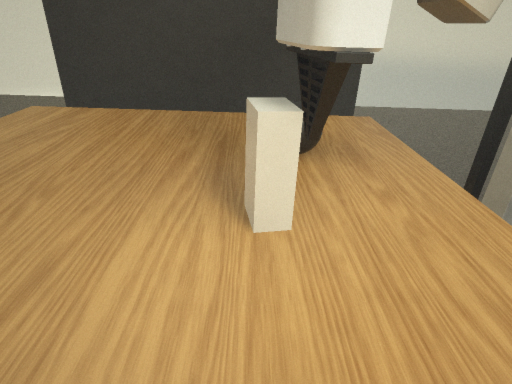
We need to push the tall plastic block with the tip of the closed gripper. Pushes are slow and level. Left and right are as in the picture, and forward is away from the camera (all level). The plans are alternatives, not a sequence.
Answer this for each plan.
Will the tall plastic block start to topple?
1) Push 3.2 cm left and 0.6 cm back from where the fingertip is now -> Yes.
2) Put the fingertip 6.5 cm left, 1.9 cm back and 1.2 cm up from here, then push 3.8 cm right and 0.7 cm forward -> Yes.
